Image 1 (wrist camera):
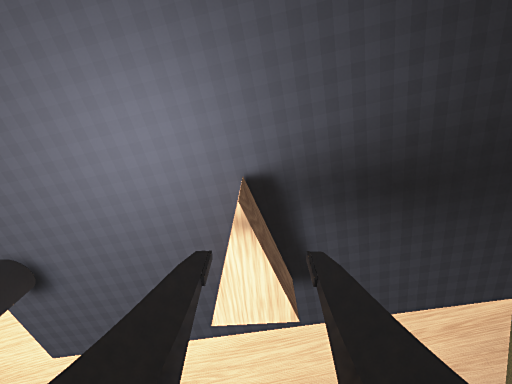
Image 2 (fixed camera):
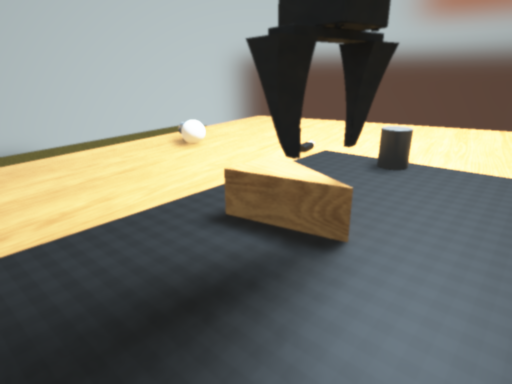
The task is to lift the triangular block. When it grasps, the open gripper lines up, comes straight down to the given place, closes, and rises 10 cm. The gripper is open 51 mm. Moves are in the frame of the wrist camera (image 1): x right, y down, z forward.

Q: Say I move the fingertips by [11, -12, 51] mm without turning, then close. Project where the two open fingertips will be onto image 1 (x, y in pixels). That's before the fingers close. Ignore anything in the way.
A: [239, 221] and [306, 221]

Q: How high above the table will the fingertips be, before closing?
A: 18 mm

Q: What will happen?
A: A finger hits the triangular block on the way in.

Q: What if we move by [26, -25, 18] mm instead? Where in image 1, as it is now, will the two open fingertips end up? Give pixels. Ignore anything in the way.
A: [260, 205] and [342, 206]

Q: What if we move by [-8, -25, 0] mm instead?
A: [197, 208] and [291, 209]

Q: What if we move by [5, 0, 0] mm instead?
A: [221, 254] and [315, 254]
